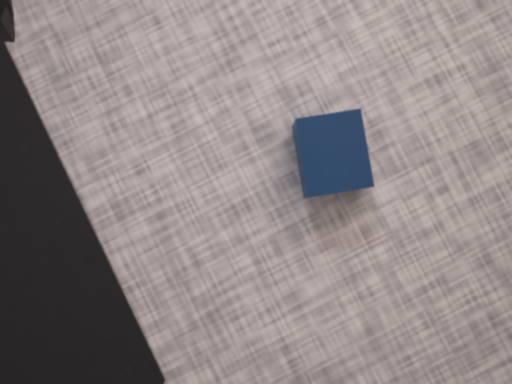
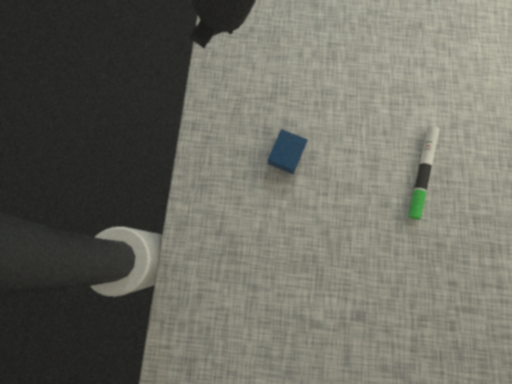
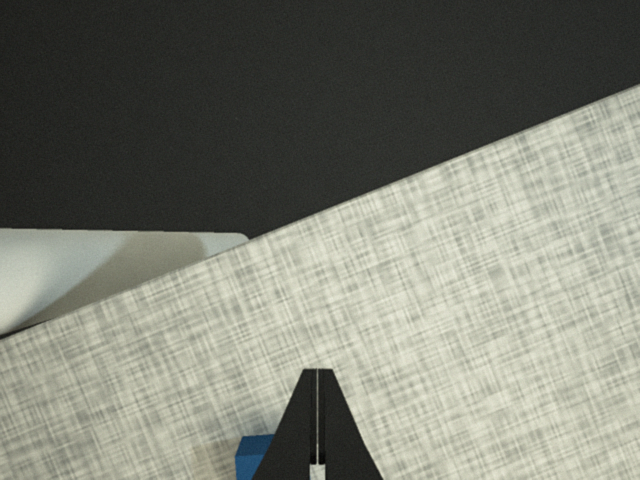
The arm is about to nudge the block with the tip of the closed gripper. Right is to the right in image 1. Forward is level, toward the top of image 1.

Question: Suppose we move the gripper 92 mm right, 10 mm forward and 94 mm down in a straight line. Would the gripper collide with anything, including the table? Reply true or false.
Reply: false
